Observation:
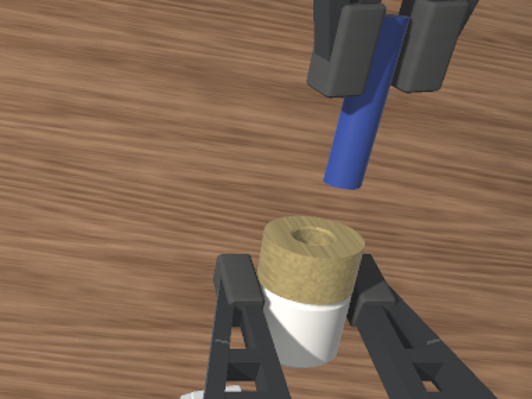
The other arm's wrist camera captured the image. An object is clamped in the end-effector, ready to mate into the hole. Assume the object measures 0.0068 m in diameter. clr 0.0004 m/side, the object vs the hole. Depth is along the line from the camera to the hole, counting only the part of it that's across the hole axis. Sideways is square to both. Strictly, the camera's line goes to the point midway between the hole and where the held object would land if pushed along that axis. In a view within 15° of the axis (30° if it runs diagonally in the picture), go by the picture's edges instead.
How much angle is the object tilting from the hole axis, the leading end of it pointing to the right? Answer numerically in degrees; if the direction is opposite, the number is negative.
-2

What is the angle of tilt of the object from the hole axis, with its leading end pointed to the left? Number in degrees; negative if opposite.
2

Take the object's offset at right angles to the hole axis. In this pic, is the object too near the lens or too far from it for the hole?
Too far

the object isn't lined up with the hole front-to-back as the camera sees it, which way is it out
back, away from the camera

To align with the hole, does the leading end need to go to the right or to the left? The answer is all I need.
left

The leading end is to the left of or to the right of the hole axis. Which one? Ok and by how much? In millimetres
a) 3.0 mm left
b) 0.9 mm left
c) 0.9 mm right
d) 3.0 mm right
d

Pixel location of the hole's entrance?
[313, 235]

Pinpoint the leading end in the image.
[342, 182]

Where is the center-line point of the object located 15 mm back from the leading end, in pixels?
[364, 101]

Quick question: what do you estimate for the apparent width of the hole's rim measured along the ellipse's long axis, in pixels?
42

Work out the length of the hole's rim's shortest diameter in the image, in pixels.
16

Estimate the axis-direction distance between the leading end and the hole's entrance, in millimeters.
9.5

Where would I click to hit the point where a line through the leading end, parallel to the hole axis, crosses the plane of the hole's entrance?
[331, 228]
